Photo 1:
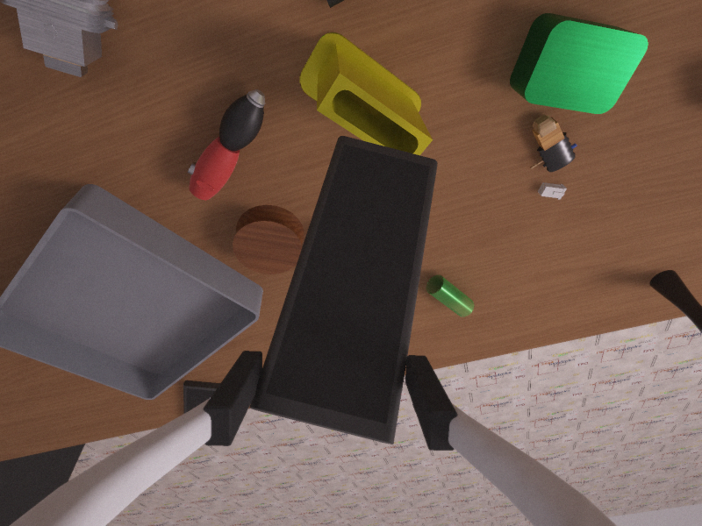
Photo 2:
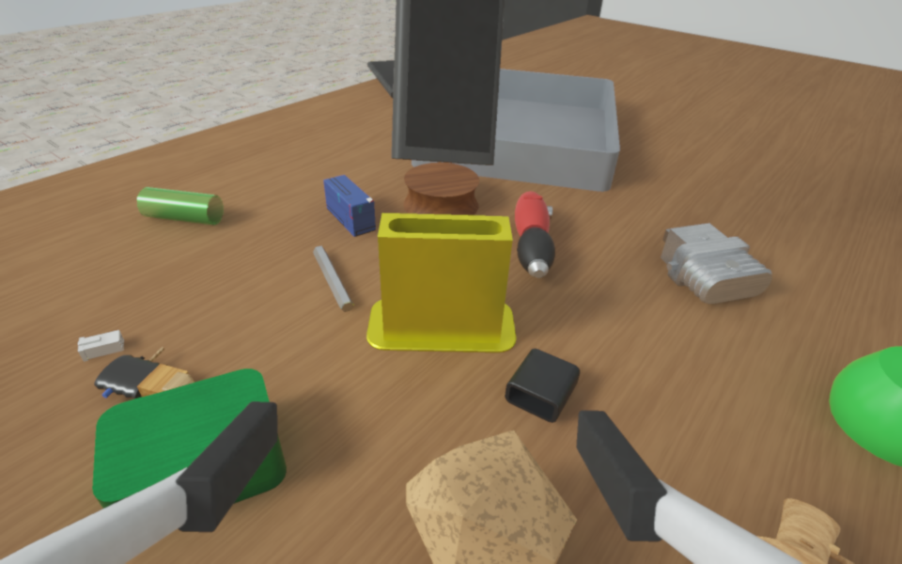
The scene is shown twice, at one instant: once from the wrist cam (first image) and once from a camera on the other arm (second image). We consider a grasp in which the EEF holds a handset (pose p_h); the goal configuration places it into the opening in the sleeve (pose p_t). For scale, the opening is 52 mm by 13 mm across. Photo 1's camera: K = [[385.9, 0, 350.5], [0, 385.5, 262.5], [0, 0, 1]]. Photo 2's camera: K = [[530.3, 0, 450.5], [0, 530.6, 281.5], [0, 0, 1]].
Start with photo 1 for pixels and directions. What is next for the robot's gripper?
Tilt the handset's rear end 22° right and 16° toward the camera, pivoting on its tip. Turn it 26° clockwise, as seen from its rear end. Then slide it straight in.
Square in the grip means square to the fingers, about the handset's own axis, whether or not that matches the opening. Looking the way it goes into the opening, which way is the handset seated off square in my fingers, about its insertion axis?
Clockwise
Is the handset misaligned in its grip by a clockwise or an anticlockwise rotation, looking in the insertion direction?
Clockwise
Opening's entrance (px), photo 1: (376, 125)
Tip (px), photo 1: (387, 153)
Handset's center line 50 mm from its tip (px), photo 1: (364, 245)
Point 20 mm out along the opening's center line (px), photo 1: (381, 141)
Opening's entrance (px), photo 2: (445, 226)
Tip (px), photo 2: (444, 162)
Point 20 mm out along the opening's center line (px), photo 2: (446, 186)
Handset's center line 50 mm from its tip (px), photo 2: (450, 35)
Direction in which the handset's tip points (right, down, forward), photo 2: [-0.05, 0.98, 0.19]
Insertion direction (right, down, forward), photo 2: [-0.03, 0.79, 0.61]
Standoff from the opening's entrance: 31.8 mm
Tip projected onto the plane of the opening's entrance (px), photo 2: (442, 226)
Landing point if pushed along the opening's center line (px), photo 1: (379, 126)
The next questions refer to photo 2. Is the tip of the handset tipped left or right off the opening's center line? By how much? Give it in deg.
Left, 1°
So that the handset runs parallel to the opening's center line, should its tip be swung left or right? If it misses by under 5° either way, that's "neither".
neither
